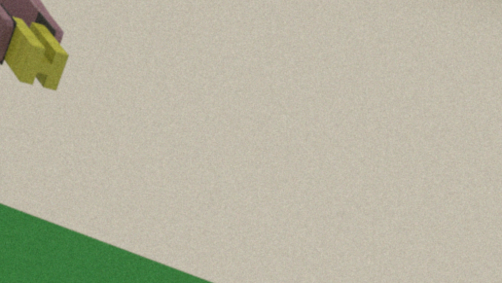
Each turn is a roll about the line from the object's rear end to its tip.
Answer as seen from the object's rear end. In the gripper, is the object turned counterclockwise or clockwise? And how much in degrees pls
Counterclockwise, 2°

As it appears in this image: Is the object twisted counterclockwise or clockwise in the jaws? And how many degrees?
Clockwise, 2°
